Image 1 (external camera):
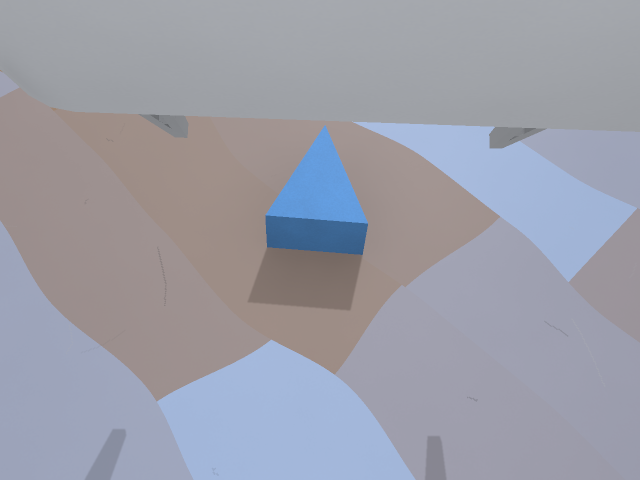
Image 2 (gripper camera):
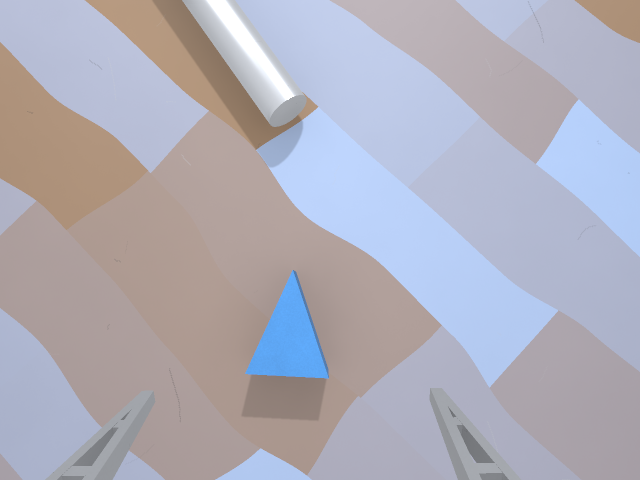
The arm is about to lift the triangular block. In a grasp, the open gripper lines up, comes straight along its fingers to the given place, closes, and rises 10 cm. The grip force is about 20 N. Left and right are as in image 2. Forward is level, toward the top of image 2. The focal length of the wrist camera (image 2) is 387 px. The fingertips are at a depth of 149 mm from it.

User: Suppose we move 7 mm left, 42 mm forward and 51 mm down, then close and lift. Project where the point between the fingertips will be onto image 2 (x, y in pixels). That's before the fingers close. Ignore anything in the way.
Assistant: (286, 285)

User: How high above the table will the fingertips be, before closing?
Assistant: 20 mm

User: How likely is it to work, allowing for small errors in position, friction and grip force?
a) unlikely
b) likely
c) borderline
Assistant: b

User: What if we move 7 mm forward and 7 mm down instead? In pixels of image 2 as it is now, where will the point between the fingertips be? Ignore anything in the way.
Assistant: (293, 372)

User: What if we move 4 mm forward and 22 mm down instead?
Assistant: (295, 372)
